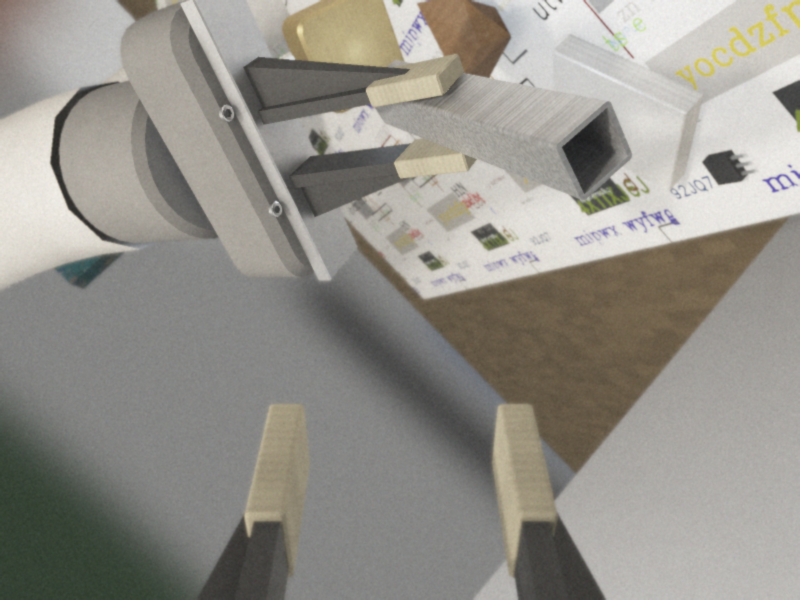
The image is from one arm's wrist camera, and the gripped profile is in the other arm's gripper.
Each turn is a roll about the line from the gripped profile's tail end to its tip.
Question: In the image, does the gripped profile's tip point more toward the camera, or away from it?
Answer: Toward
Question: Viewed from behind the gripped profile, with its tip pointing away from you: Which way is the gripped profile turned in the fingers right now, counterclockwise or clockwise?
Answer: Clockwise
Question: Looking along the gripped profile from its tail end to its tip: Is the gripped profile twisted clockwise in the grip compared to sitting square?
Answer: Yes
